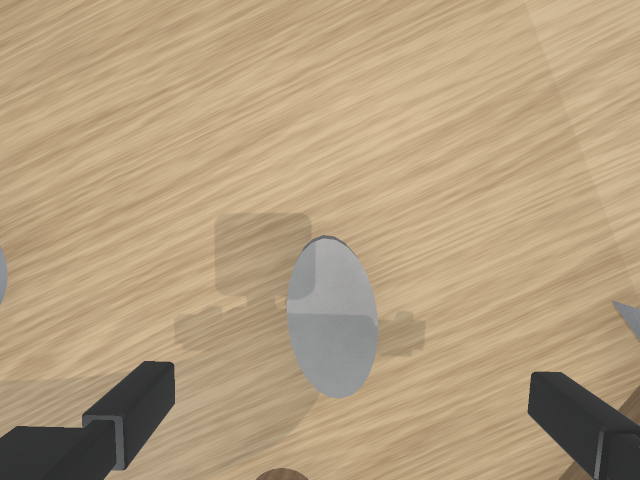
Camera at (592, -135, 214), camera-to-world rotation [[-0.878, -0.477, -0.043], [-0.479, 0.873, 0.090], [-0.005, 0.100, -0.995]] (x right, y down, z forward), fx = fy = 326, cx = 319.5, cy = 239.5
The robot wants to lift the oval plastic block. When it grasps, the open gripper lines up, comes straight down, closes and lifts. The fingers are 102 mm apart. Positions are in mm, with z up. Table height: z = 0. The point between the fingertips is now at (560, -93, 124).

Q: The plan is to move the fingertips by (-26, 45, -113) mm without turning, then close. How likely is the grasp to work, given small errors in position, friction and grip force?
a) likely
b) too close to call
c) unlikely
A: b

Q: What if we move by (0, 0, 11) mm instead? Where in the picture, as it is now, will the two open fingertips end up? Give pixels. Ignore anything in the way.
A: (157, 405) and (554, 416)

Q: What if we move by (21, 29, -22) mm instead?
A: (115, 389) and (396, 397)
